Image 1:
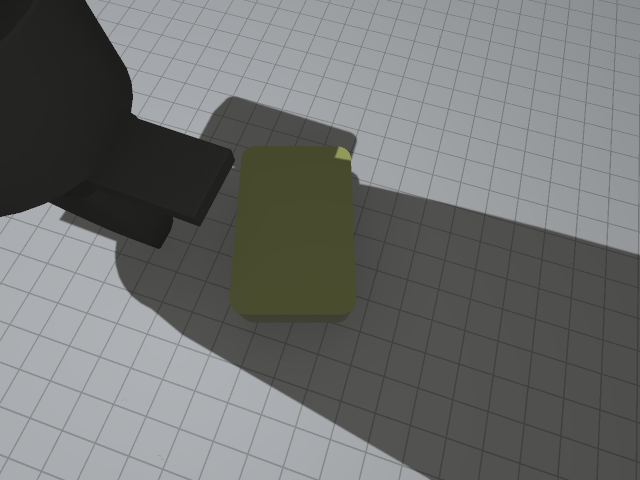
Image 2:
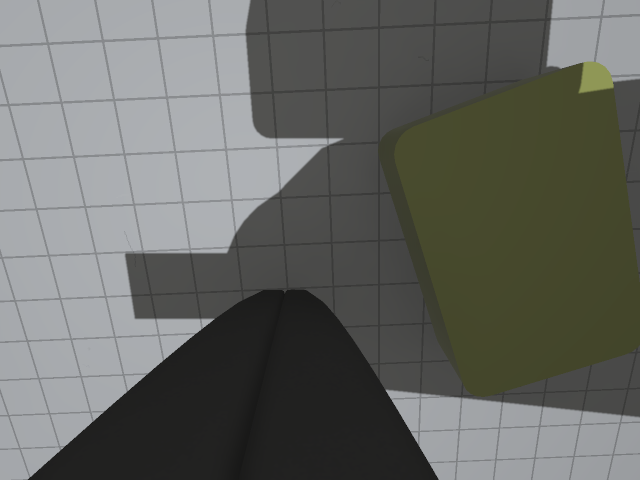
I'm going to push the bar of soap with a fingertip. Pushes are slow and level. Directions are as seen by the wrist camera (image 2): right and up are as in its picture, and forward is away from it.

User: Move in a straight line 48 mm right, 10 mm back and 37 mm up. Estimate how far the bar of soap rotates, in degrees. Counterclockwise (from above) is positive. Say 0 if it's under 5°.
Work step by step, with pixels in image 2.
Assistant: The push goes from (285, 305) to (448, 184).
In image 2, it goes mostly right.
The center of mass is at (506, 238). Projected to the push's height, it's at (497, 234).
The push's line passes above the center of mass.
Pushing right, above the center of mass, turns it clockwise.
Answer: -32

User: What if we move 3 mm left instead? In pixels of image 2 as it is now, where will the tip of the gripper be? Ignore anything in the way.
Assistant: (276, 305)
